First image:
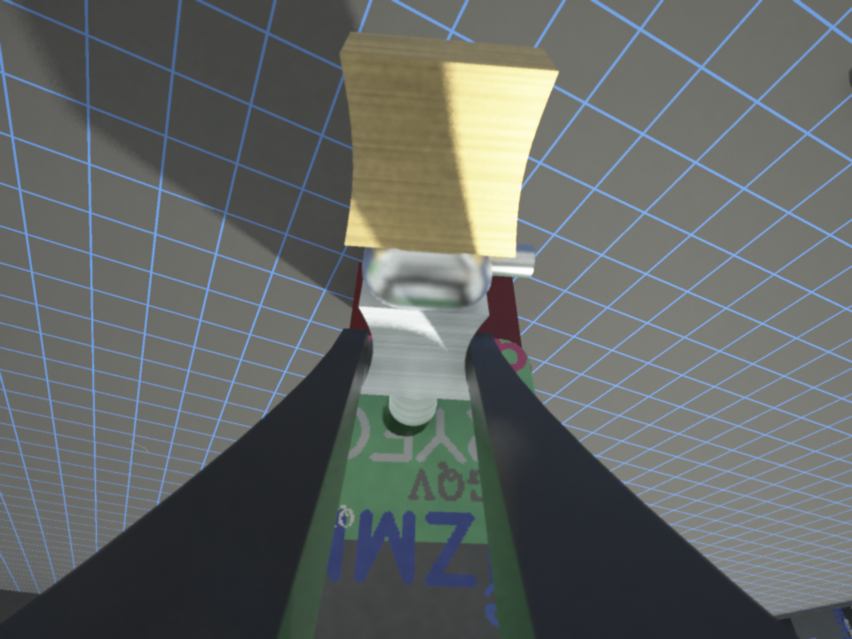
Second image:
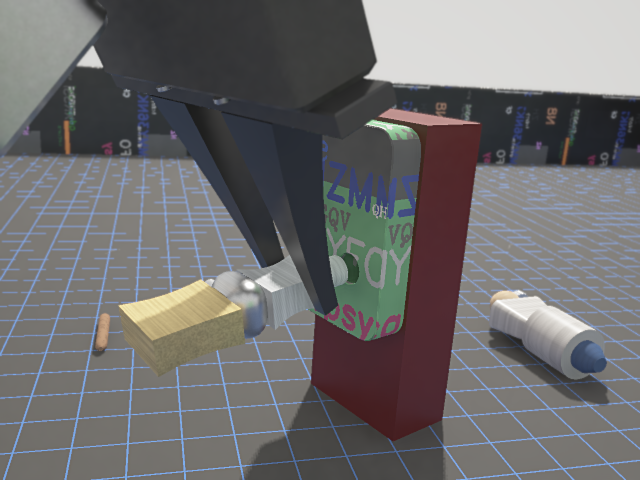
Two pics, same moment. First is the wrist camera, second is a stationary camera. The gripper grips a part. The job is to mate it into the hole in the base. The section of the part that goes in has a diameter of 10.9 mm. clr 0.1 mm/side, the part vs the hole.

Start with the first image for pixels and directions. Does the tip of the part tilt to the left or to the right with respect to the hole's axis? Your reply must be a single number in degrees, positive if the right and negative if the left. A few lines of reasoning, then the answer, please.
Tip at [412, 407]
50 mm back along its center line: [431, 216]
If it were straight, that would be at [416, 242]
The difference has a component of 15.3 px to the right
At about 6.13 px/mm, that's 15.3 / 6.13 = 2.5 mm
Its back end leans asin(2.5 / 50) = 3° that way, so its tip points to the left
Answer: -3

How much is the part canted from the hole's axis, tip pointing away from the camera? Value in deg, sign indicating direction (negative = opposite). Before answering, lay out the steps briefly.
If it were straight, the part would be seen about 31° from end-on
It's seen about 40° from end-on
Its back end leans 40 - 31 = 9° further from the camera, so its tip points nearer to the camera
Answer: -9
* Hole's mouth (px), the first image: [406, 414]
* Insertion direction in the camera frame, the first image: [-0.02, 0.65, 0.76]
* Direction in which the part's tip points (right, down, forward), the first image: [-0.07, 0.75, 0.65]
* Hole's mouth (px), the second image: [348, 268]
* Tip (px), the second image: [339, 269]
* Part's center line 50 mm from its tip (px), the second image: [214, 313]
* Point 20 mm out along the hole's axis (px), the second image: [303, 278]
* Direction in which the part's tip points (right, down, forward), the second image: [0.81, -0.26, 0.52]
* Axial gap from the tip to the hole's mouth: 3.0 mm
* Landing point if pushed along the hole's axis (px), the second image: [345, 268]
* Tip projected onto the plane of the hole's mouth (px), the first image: [412, 414]
